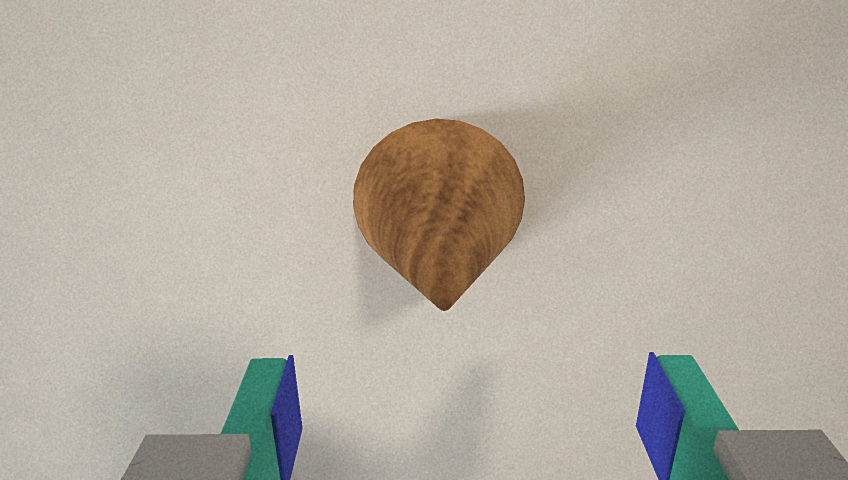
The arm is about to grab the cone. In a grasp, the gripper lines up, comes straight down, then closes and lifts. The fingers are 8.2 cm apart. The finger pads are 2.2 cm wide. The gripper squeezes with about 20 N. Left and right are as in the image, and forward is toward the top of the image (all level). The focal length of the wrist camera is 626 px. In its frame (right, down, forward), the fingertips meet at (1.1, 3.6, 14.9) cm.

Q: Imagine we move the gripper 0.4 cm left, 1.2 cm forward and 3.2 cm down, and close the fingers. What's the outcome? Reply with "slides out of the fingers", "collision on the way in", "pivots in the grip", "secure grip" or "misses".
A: secure grip

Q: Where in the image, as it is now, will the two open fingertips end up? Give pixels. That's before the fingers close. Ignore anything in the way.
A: (299, 280) and (597, 278)
